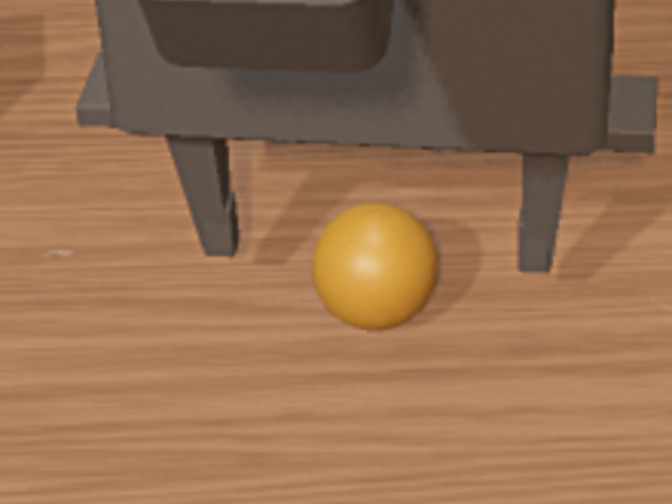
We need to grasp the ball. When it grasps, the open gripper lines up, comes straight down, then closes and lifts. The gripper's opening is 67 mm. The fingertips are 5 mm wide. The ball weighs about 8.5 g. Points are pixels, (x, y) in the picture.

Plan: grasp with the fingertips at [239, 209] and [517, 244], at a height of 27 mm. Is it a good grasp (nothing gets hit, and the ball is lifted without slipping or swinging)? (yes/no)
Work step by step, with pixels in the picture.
Way in: clear.
The fingers overlap it by 3 mm from their tips.
They meet a corner or a slope.
That's too steep for friction to hold.
Answer: no
